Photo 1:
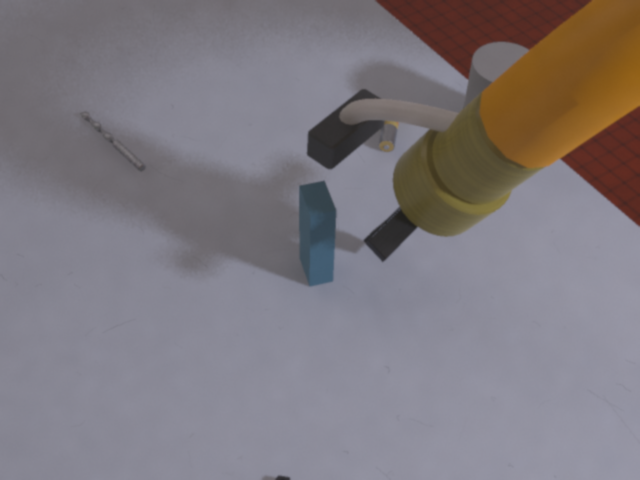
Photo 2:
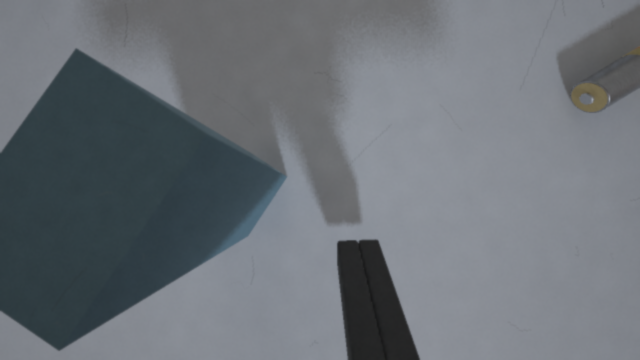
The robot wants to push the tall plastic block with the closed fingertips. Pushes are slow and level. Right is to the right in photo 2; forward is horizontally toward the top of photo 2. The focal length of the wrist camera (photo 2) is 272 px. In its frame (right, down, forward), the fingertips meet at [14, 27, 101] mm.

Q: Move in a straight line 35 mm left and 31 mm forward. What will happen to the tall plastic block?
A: It slides, and turns counterclockwise by about 35° (seen from above).

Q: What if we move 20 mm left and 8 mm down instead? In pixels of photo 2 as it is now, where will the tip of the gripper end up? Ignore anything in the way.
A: [304, 248]

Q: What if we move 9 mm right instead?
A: [381, 253]

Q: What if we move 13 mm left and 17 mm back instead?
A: [321, 299]

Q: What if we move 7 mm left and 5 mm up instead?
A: [340, 256]
